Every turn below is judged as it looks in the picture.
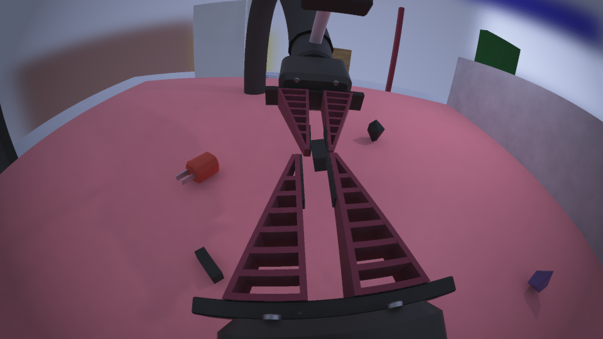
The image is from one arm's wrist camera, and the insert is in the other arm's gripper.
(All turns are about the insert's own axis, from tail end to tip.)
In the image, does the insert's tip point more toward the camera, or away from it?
toward

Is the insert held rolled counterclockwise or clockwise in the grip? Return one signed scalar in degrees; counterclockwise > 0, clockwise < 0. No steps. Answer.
10

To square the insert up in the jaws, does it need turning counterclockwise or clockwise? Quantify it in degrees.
10 degrees clockwise
